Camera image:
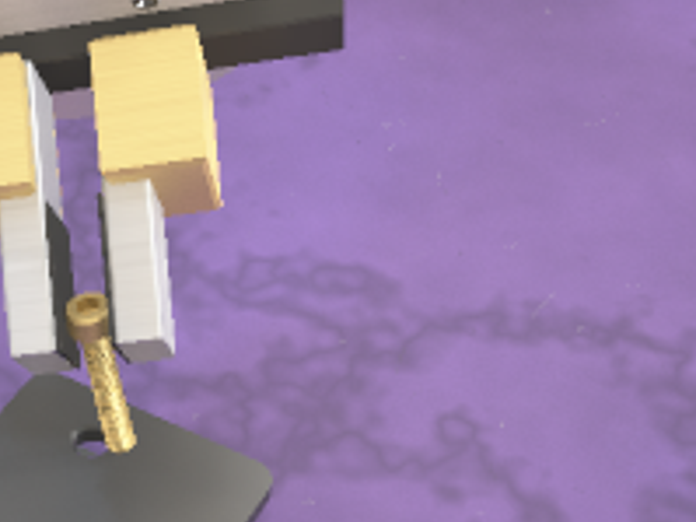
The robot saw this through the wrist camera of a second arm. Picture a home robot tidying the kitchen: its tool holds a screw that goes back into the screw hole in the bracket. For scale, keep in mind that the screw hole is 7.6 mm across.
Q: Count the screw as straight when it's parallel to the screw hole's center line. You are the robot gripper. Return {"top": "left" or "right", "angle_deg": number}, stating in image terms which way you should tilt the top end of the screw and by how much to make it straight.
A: {"top": "right", "angle_deg": 9}
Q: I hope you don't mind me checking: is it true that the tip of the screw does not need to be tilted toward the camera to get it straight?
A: Yes
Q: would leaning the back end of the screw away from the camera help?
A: no
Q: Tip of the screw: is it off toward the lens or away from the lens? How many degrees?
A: Toward the lens, 6°
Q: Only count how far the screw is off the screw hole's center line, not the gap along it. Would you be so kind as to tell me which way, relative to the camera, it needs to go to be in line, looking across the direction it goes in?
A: Away from the camera
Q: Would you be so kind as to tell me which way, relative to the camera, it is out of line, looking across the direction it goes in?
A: Toward the camera
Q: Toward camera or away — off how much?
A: 2.9 mm toward the camera.
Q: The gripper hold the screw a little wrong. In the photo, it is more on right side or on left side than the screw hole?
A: Right side
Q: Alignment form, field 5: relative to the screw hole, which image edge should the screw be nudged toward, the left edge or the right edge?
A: Left edge
